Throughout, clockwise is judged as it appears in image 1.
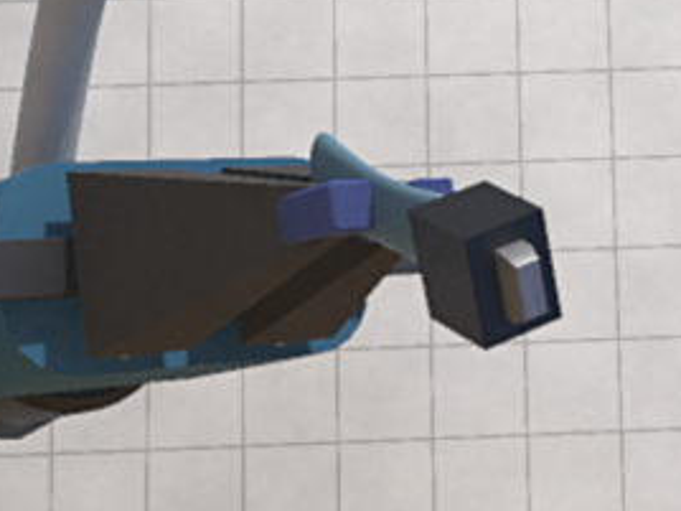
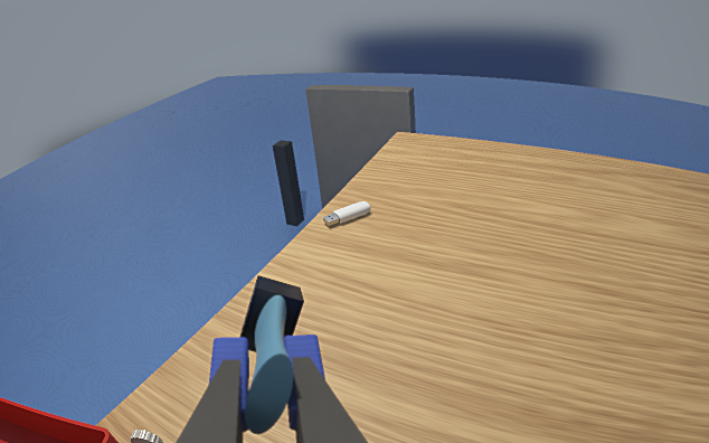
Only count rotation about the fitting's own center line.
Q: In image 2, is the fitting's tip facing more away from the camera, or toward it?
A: away
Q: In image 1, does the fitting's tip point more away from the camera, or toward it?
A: toward
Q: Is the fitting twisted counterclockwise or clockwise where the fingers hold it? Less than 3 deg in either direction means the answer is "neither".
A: counterclockwise
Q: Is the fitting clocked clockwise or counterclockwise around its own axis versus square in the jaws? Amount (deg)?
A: 18 deg counterclockwise
